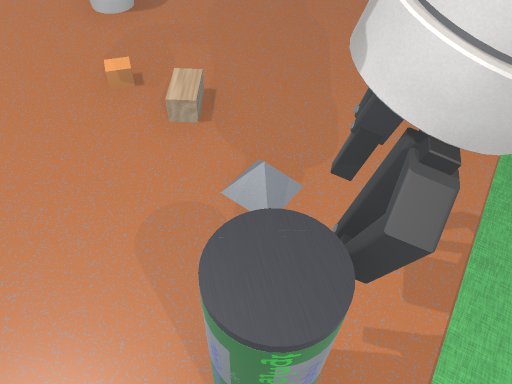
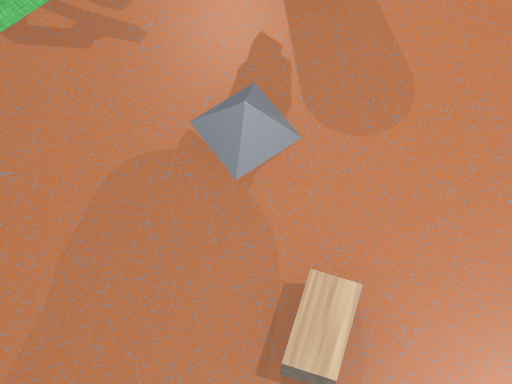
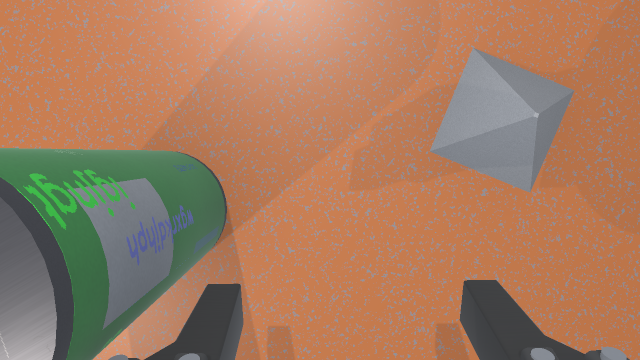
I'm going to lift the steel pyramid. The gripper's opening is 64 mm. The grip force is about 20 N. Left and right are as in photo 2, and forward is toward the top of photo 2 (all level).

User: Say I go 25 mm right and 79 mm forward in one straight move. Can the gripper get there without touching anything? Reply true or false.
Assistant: false
